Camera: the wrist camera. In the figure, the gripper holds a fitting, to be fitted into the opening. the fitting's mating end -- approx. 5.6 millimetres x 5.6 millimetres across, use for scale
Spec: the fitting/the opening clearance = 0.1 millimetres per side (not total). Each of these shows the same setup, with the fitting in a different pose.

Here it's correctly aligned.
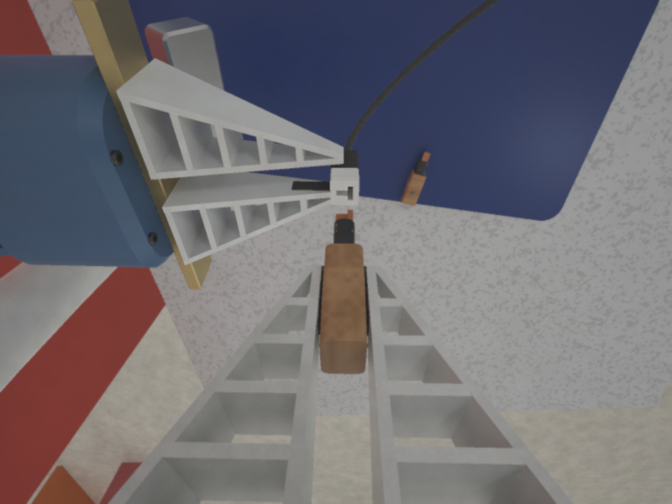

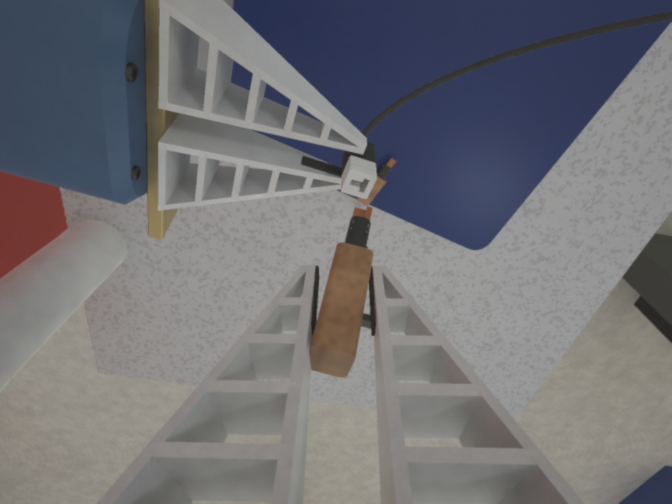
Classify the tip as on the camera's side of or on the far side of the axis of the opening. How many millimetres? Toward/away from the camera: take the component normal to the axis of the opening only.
0 mm
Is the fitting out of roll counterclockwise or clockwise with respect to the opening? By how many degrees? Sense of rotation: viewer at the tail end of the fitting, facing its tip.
8.7° counterclockwise
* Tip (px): (362, 211)

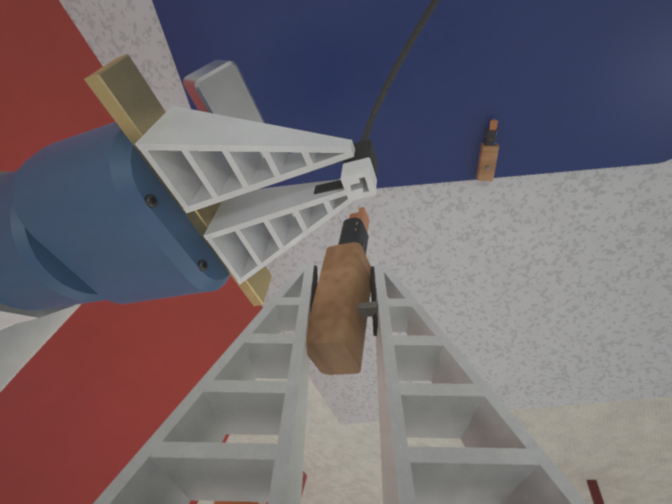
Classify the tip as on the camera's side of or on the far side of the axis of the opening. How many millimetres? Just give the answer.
3 mm to the far side
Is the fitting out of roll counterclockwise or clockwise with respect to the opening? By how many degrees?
2.5° counterclockwise
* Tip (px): (358, 214)

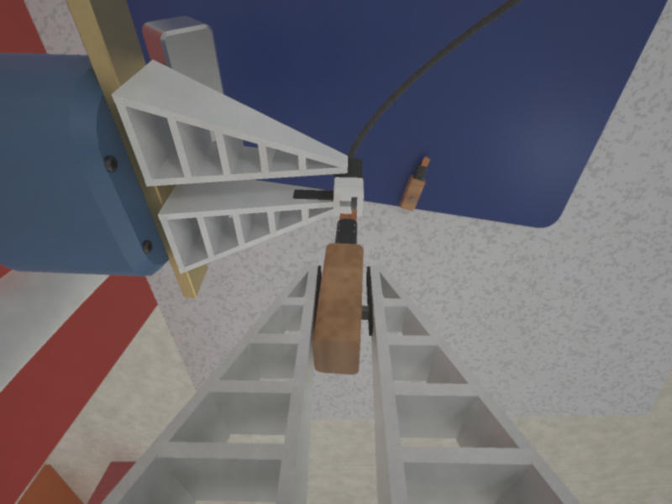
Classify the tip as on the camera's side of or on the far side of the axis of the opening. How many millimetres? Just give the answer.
0 mm
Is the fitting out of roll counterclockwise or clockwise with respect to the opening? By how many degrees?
1.3° counterclockwise
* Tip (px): (348, 216)

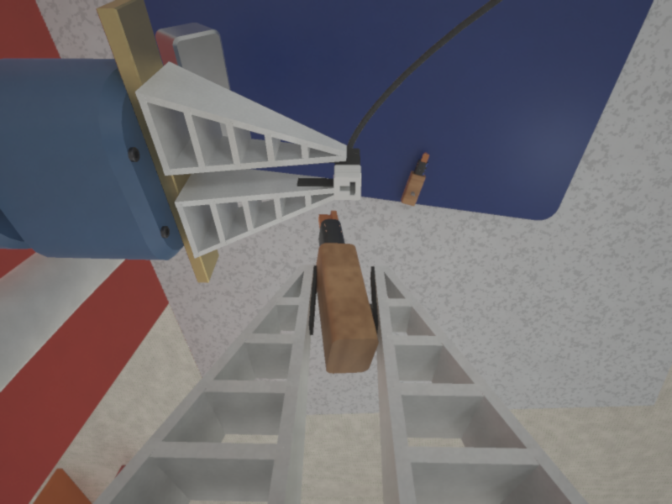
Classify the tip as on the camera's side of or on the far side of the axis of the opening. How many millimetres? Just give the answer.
3 mm to the camera's side
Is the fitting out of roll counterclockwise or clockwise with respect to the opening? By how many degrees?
8.9° clockwise
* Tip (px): (326, 216)

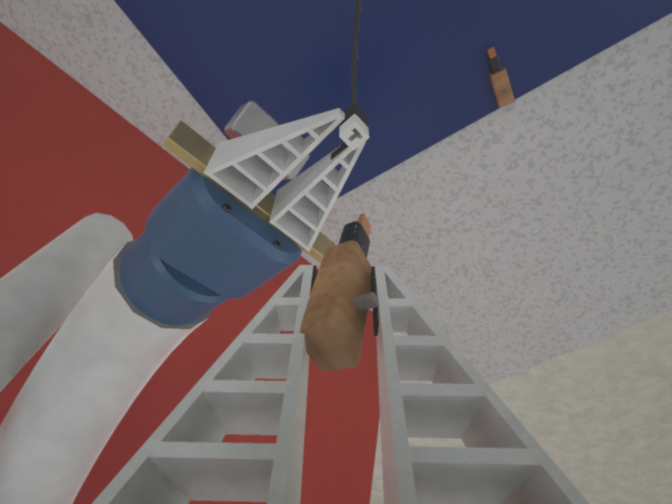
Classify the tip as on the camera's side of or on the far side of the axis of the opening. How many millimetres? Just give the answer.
2 mm to the camera's side
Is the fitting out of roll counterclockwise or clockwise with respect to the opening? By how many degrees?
15.0° clockwise
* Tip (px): (360, 221)

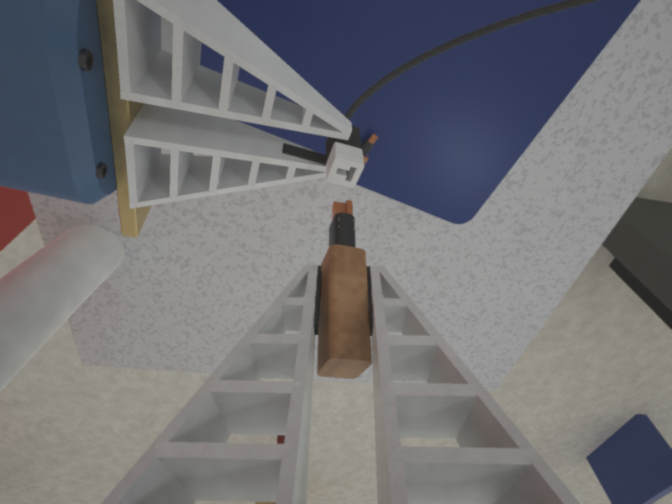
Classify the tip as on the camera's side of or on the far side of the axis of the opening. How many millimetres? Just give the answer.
4 mm to the far side
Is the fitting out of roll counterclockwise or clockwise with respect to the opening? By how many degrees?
2.9° counterclockwise
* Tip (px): (341, 204)

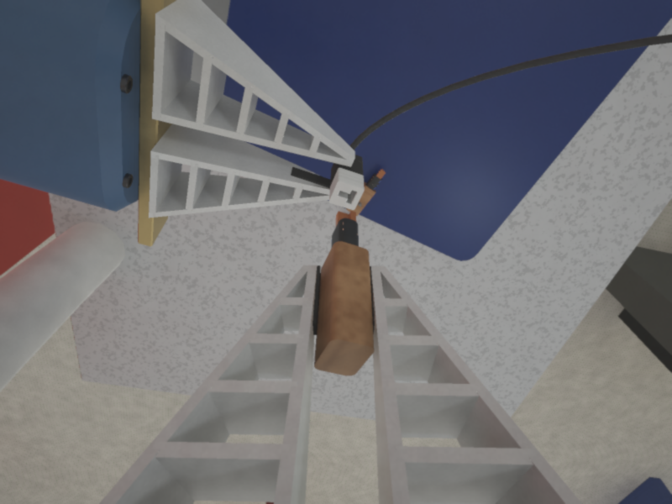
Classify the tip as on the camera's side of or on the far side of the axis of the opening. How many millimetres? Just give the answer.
2 mm to the camera's side
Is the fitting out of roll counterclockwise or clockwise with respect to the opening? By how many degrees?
0.5° clockwise
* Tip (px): (344, 215)
